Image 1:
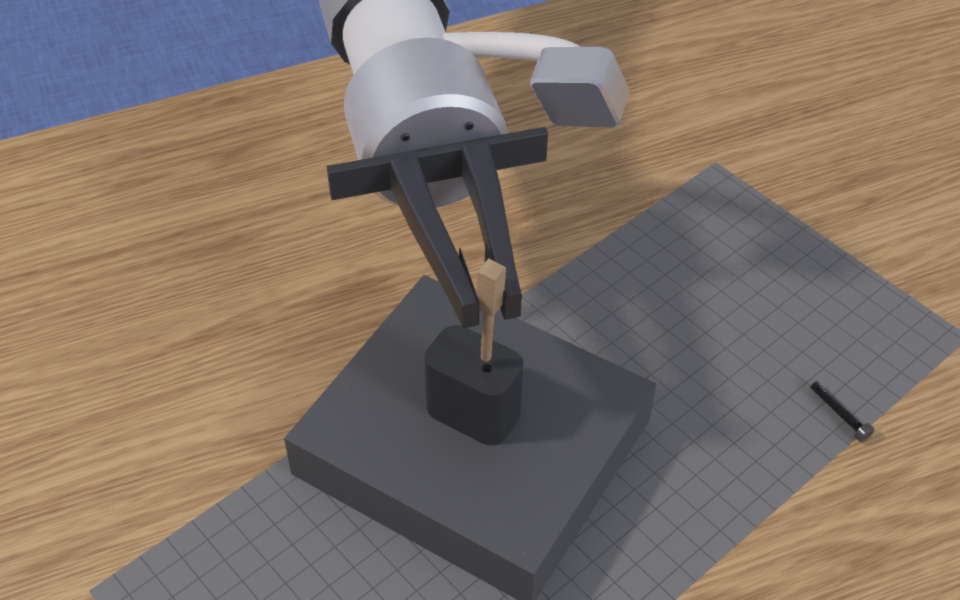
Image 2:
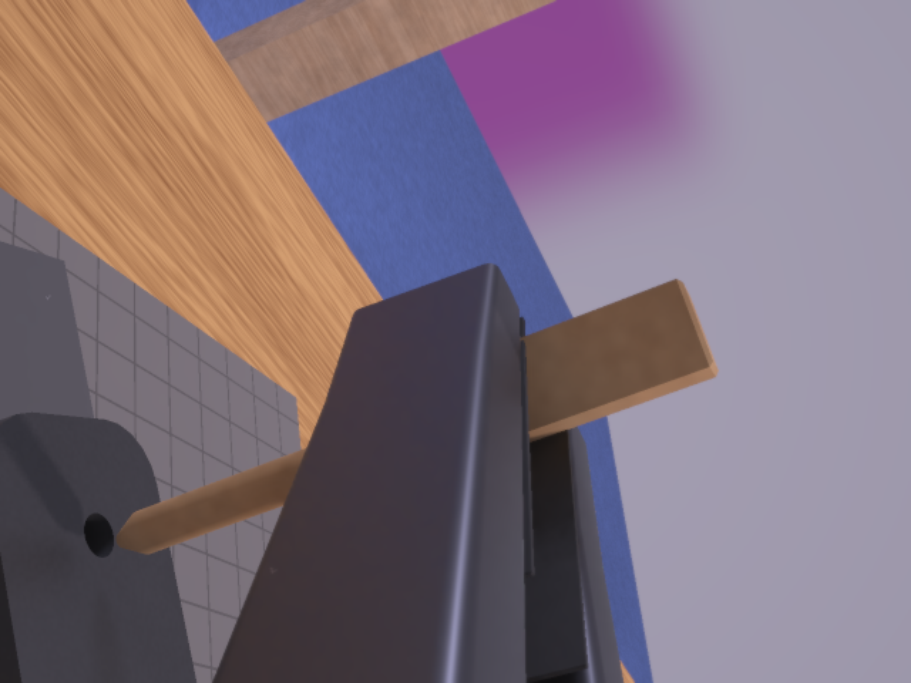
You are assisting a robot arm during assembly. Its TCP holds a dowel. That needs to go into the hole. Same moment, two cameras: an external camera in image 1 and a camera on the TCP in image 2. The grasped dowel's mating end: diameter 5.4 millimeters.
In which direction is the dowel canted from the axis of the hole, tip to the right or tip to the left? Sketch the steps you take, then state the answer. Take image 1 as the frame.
Tip at (485, 360)
50 mm back along its center line: (489, 299)
If it were straight, that would be at (486, 296)
The difference has a component of 3.2 px to the right
At about 2.09 px/mm, that's 3.2 / 2.09 = 1.5 mm
Its back end leans asin(1.5 / 50) = 2° that way, so its tip points to the left
Answer: left
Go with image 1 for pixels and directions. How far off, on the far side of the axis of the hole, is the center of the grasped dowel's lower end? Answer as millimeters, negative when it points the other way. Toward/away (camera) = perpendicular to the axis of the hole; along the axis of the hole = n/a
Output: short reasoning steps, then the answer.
Image 1: tip at (485, 360), hole at (487, 368)
Image 2: tip at (120, 540), hole at (99, 535)
Let g be the gap along the axis, d the offset away from image 1's camera, and s the offset to the right in image 1
s ≈ -0.7 mm
In image 1 it looks 3.9 mm out along the axis: 0.6 g + 0.8 d = 3.9
In image 2 it looks 2.2 mm out along the axis: 0.81 g - 0.55 d - 0.22 s = 2.2
Solving: g = 3.9 mm, d = 2.0 mm
Answer: +2.0
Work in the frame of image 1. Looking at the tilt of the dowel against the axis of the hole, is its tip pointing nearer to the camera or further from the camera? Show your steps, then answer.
If it were straight, the dowel would be seen about 38° from end-on
It's seen about 35° from end-on
Its back end leans 38 - 35 = 3° nearer to the camera, so its tip points further from the camera
Answer: further
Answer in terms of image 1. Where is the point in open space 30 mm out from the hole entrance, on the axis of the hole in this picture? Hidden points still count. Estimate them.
(487, 331)
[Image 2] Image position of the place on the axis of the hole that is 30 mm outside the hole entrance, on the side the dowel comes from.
(311, 467)
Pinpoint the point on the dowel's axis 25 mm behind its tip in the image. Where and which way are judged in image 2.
(300, 474)
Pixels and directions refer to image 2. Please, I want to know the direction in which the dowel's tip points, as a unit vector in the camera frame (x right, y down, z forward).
[-0.91, 0.35, 0.24]
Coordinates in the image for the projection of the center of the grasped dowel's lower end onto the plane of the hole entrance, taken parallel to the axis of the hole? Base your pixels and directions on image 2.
(94, 548)
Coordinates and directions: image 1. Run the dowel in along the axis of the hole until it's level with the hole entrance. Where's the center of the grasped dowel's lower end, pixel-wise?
(485, 365)
